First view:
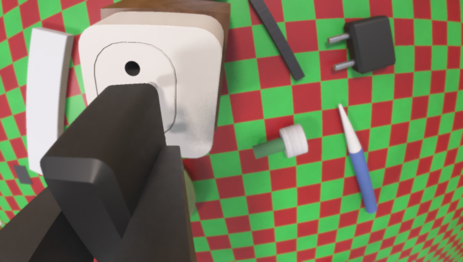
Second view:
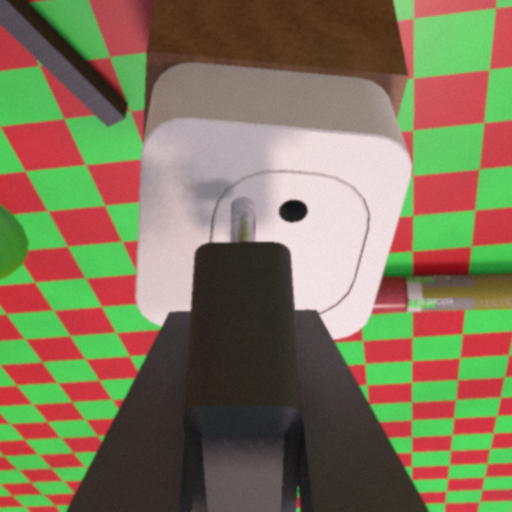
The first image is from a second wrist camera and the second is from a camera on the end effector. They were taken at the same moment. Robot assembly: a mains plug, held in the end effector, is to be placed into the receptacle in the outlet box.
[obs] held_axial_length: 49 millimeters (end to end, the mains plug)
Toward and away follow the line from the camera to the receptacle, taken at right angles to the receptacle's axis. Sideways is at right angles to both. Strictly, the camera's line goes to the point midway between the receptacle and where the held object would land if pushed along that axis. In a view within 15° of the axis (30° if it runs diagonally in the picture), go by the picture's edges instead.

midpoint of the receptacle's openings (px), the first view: (134, 93)
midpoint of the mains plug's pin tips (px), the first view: (156, 113)
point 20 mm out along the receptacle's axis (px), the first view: (112, 128)
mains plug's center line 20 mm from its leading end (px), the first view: (138, 149)
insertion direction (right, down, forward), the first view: [0.00, -0.60, 0.80]
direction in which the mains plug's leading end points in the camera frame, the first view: [-0.01, -0.53, 0.85]
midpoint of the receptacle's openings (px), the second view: (286, 249)
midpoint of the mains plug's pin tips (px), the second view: (243, 242)
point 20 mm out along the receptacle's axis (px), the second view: (292, 325)
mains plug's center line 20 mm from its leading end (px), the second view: (243, 327)
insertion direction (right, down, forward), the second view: [0.00, -0.58, 0.82]
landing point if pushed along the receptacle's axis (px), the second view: (243, 228)
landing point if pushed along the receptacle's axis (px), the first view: (159, 107)

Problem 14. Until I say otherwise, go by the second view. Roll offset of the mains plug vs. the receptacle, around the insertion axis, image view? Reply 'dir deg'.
ccw 7.0

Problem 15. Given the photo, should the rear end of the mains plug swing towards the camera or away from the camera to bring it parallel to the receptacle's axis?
towards

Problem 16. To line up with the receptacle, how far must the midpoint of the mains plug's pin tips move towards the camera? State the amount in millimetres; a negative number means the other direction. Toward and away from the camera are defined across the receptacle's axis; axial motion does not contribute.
-5.9

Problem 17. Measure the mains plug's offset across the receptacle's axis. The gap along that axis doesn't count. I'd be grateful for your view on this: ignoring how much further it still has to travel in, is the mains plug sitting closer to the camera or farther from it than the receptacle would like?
closer

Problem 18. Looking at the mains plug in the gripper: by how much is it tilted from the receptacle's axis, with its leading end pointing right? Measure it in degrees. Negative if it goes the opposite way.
0.9

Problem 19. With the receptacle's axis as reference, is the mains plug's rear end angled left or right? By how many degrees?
0.9° left
